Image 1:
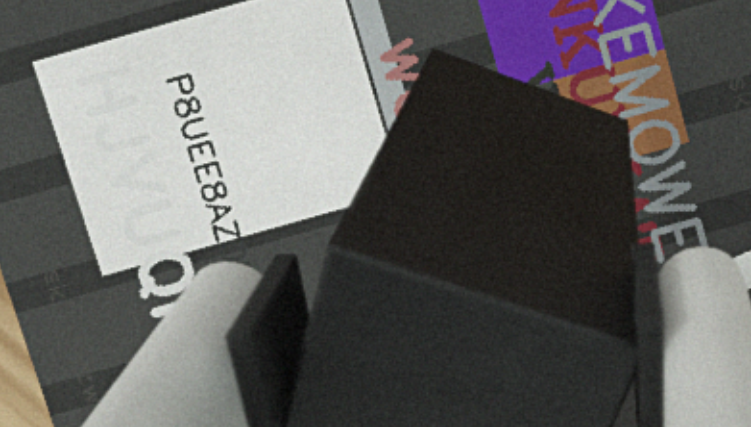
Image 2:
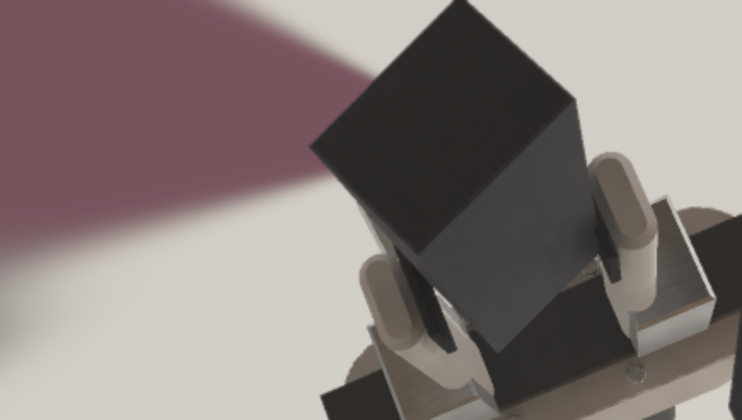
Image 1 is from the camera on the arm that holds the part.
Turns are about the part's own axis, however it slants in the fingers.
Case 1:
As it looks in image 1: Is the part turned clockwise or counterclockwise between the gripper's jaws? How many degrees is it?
22.2 deg clockwise
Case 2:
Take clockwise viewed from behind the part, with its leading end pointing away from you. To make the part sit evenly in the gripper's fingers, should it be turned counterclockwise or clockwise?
counterclockwise
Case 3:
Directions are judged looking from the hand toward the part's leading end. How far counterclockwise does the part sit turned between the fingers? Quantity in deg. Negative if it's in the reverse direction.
-22.2
